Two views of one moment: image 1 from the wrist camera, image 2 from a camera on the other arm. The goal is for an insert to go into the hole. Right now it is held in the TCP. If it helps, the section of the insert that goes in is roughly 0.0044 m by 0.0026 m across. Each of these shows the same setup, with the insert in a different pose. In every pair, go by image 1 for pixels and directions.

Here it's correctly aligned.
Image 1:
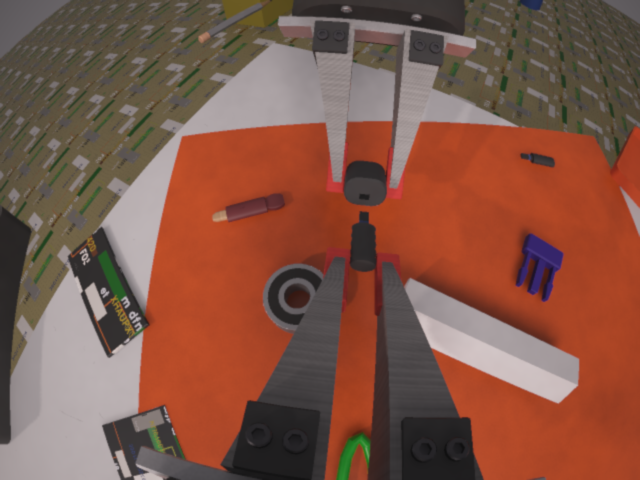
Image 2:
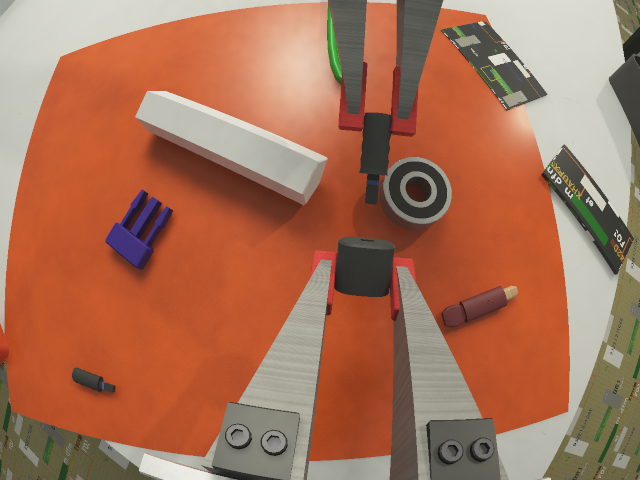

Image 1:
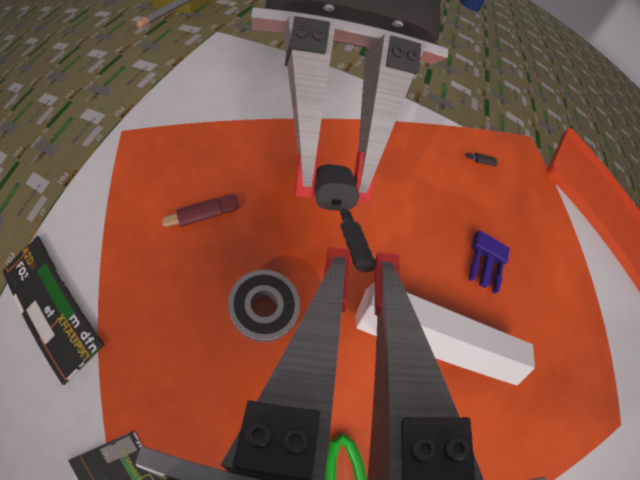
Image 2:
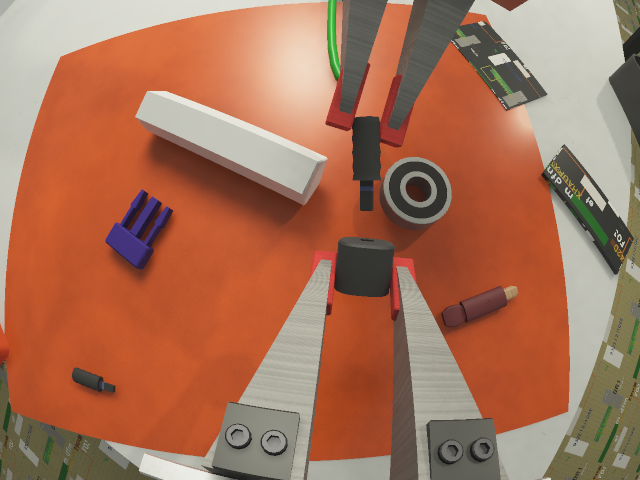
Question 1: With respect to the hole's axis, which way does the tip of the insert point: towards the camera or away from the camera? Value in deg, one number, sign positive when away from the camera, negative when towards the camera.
-2.2

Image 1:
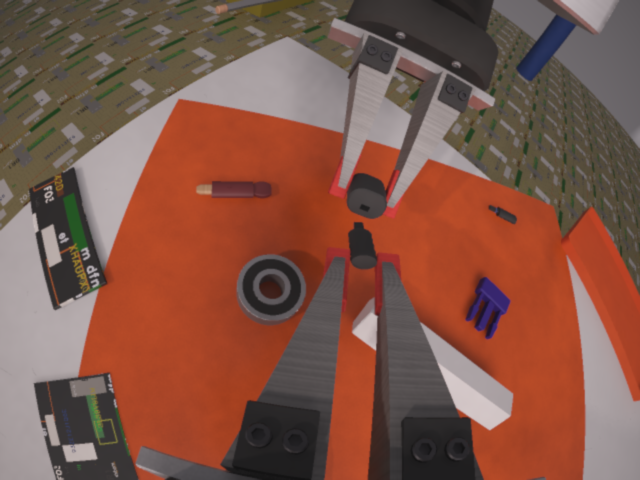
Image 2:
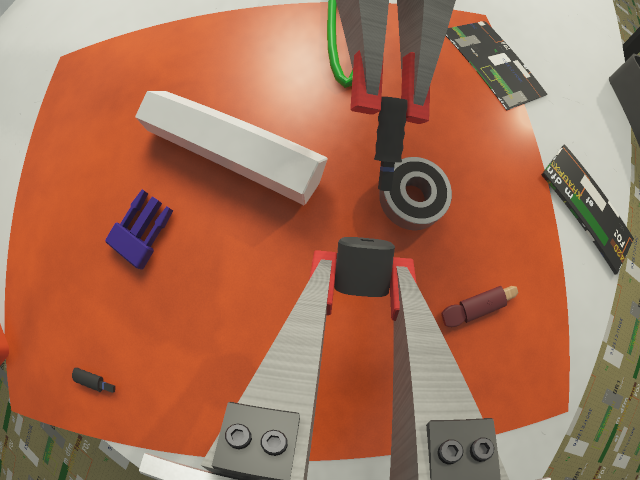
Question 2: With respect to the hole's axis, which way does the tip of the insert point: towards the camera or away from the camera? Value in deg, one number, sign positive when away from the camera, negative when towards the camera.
+9.4
